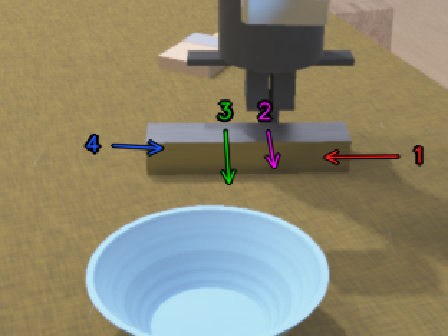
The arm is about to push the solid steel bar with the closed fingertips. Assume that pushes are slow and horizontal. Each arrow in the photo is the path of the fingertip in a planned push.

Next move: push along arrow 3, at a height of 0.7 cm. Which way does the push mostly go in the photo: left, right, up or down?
down

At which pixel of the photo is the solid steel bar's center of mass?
[248, 148]

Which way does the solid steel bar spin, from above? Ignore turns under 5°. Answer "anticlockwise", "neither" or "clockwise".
anticlockwise
